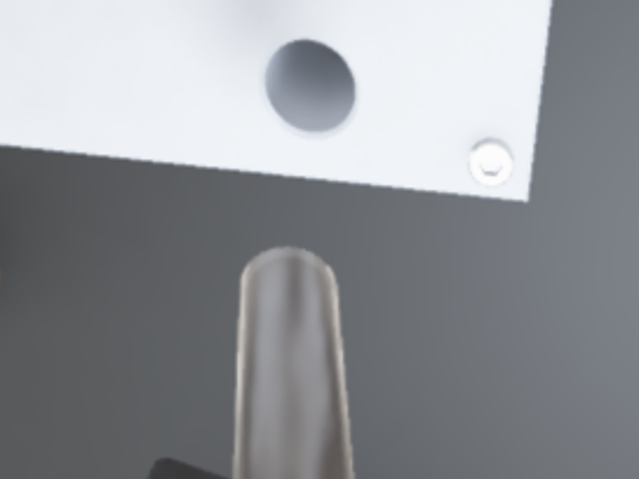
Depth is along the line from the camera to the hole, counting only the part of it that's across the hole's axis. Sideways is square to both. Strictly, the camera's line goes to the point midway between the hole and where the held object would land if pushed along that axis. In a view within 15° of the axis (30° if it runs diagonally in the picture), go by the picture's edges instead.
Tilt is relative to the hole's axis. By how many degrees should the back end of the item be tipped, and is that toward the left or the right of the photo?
11°, toward the left.
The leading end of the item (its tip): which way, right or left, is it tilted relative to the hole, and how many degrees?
Left, 11°
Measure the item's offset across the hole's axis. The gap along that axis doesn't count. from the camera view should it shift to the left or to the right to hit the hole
to the left
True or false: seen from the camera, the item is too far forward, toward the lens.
False
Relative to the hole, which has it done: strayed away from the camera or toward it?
away
